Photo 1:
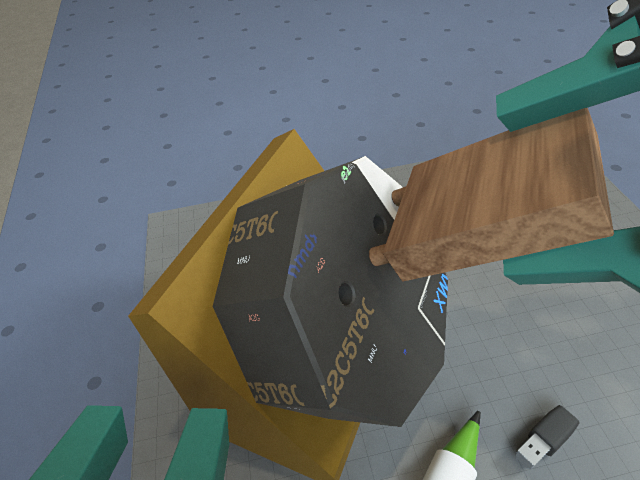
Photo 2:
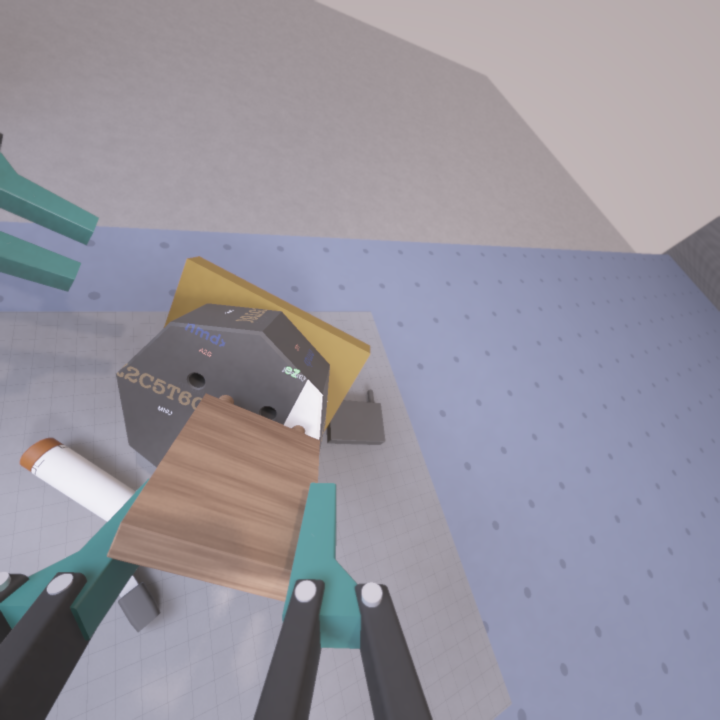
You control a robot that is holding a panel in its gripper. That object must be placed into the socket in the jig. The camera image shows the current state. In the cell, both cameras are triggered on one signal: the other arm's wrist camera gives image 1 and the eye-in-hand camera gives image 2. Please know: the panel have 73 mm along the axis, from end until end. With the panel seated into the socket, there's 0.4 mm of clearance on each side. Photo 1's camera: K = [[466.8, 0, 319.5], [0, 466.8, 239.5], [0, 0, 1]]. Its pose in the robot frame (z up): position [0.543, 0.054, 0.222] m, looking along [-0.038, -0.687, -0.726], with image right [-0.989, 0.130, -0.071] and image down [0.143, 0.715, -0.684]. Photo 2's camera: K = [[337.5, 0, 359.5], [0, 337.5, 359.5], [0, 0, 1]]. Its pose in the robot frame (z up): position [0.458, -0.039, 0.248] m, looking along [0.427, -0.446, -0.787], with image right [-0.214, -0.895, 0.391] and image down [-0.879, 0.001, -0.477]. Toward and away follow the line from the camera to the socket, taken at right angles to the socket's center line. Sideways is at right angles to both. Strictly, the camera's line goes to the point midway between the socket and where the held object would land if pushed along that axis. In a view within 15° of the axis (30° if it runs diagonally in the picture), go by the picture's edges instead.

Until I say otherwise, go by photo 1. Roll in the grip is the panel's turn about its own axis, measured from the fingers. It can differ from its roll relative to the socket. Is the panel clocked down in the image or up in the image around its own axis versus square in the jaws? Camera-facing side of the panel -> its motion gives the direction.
Up
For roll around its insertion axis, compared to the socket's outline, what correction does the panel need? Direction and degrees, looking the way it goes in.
Counterclockwise 2°
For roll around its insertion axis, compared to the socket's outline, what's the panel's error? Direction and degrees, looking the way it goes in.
Clockwise 2°
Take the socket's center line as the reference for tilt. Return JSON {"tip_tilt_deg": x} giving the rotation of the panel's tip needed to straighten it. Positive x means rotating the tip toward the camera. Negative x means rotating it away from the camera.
{"tip_tilt_deg": -5}
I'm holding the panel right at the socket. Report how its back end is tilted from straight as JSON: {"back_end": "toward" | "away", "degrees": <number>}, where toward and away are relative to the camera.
{"back_end": "away", "degrees": 5}
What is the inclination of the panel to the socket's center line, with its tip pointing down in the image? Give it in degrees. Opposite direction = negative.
4
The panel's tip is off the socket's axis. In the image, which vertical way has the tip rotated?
Down
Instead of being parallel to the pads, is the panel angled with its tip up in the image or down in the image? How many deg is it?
Down, 6 degrees
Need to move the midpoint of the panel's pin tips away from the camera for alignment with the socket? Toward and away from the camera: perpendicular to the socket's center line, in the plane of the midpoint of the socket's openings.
No
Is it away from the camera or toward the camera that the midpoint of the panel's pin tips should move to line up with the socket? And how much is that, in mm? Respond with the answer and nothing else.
Toward, 12.9 mm
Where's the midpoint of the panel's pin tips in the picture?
(384,226)
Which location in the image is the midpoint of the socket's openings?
(364,257)
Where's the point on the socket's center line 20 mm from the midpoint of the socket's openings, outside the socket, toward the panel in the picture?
(412,248)
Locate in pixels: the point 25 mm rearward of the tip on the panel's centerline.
(445,207)
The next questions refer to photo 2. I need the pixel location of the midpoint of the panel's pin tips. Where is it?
(263,415)
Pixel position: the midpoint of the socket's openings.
(233,397)
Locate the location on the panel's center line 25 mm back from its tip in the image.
(252,451)
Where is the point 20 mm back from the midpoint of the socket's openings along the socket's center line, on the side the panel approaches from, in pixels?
(215,421)
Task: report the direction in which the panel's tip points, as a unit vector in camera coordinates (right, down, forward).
[-0.08, -0.42, 0.90]
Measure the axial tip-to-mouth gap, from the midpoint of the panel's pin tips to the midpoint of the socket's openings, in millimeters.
2.7 mm
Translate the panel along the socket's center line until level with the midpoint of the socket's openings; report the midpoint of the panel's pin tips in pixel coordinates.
(265,412)
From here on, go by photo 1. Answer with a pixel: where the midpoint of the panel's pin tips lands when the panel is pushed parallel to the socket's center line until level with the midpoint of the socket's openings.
(379,227)
